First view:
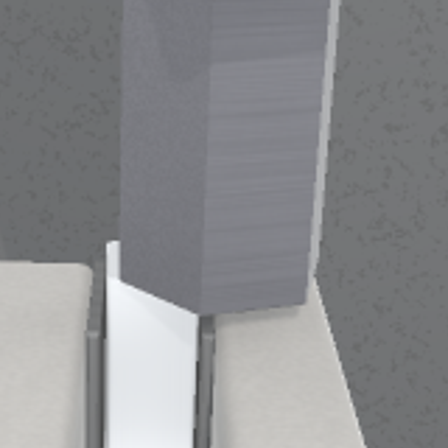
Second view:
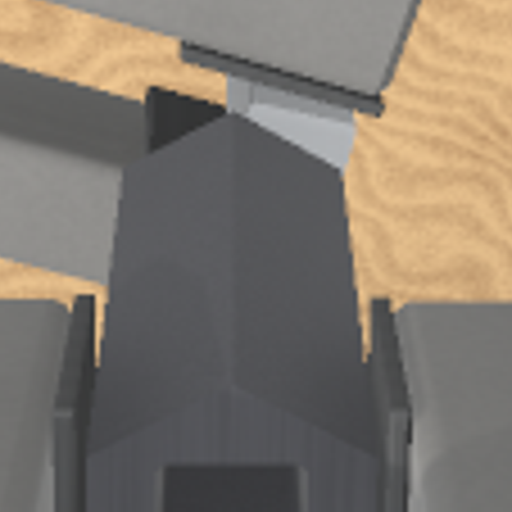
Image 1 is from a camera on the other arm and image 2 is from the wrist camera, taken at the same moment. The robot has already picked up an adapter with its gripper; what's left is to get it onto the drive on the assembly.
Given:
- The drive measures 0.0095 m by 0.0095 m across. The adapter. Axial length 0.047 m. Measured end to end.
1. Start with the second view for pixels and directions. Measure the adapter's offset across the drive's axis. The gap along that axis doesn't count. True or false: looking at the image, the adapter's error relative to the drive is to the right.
False
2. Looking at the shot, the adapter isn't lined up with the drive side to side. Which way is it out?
Left
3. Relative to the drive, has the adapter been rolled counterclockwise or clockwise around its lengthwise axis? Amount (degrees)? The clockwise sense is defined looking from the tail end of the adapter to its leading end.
Counterclockwise, 13 degrees
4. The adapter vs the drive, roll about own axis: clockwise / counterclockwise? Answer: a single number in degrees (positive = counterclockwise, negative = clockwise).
13
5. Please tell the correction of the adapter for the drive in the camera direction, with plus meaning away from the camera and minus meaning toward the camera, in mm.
-5.7 mm
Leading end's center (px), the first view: [220, 271]
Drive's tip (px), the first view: [152, 259]
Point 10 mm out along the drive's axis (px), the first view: [154, 170]
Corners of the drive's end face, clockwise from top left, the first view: [106, 241], [193, 241], [201, 278], [108, 278]
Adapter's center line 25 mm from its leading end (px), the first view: [232, 33]
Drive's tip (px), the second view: [291, 163]
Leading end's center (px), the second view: [232, 224]
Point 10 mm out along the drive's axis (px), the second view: [294, 211]
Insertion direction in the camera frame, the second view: [-0.04, -0.41, 0.91]
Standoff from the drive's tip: 0.2 mm
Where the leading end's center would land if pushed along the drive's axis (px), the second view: [232, 224]
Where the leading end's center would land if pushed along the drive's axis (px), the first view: [220, 273]
